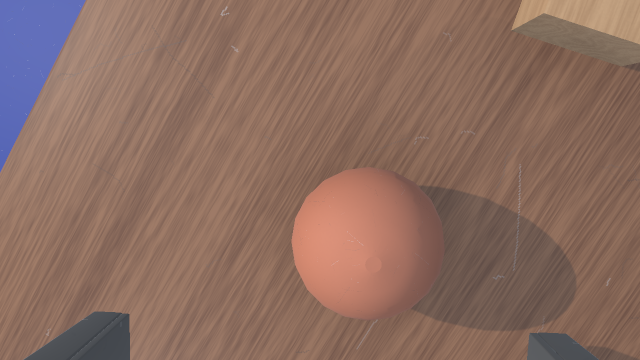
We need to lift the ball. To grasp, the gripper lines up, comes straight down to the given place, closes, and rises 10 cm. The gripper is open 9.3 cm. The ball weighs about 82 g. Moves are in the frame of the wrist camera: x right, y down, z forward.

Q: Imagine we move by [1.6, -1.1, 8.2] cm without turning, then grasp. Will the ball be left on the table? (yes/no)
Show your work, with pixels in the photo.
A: Open fingertips: [251, 245] and [476, 255]
Their height above the table: 3.8 cm
Way in: clear.
The fingers overlap it by 2.6 cm from their tips.
Width at the pads: 6.2 cm
Once gripped, the pads press on it about 10° from head-on.
Weight: about 82 g
Center of mass: [367, 241], 0.3 cm horizontally from the middle of where it's gripped
The pads can hold that.
Answer: no
